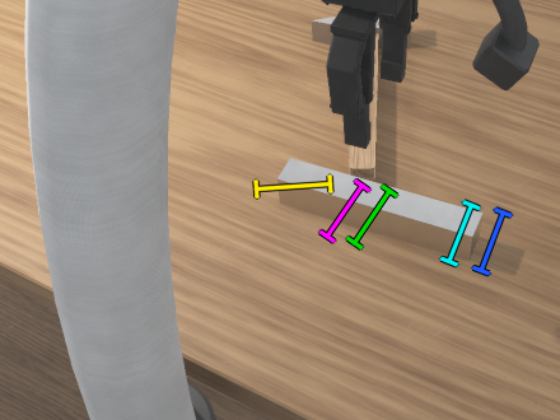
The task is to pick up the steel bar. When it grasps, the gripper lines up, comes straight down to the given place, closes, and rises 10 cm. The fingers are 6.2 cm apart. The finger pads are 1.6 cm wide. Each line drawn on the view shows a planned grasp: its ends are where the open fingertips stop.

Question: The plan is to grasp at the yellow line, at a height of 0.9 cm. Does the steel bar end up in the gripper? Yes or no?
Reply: No
